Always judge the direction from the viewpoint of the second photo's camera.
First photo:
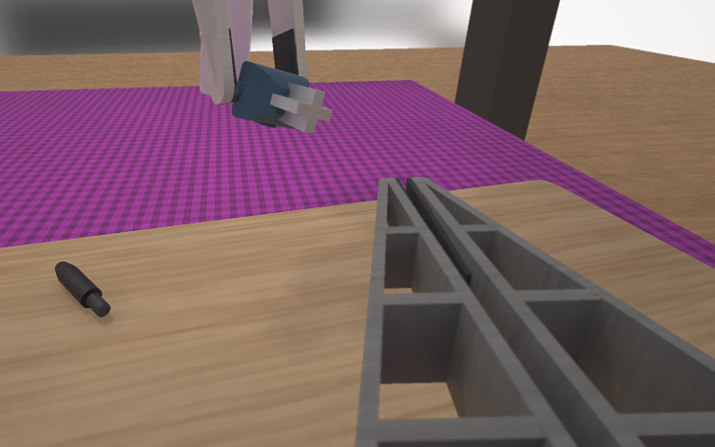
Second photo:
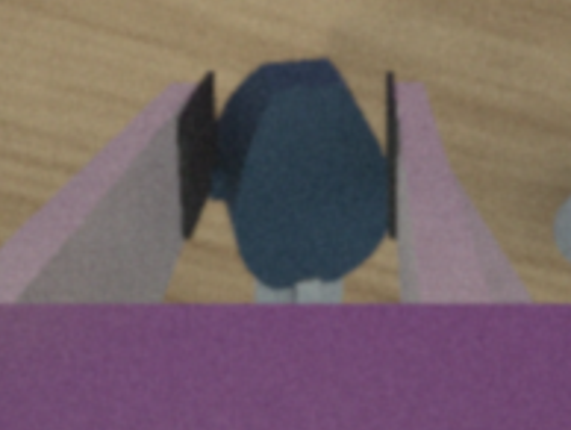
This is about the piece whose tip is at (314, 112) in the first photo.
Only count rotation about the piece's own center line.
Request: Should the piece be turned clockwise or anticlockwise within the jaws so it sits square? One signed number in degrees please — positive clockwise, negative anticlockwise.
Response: 16
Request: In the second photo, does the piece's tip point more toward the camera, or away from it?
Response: away
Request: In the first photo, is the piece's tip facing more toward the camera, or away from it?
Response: toward
